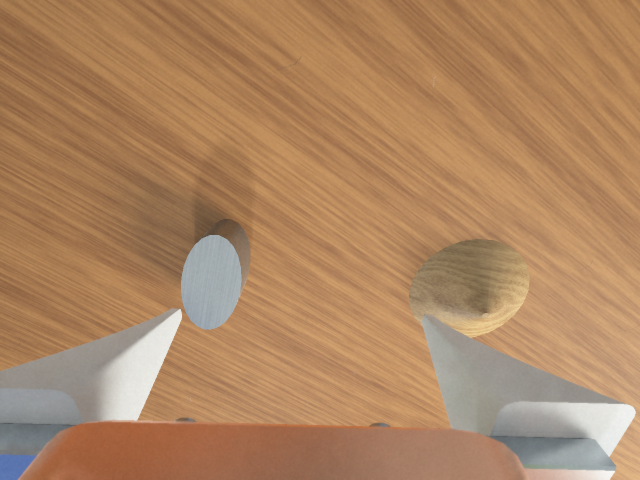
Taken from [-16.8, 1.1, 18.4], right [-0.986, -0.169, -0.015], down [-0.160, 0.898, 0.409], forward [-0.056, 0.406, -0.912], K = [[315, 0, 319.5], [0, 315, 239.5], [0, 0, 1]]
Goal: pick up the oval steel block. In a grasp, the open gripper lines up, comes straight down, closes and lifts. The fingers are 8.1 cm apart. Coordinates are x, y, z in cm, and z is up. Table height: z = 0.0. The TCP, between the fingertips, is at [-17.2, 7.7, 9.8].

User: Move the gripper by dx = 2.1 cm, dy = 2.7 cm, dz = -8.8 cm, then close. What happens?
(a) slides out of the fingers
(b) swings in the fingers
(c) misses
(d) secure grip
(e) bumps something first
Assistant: e

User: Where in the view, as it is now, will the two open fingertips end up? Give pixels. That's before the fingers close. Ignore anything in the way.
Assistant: [206, 255] and [336, 258]

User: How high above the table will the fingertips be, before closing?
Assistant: 1.1 cm
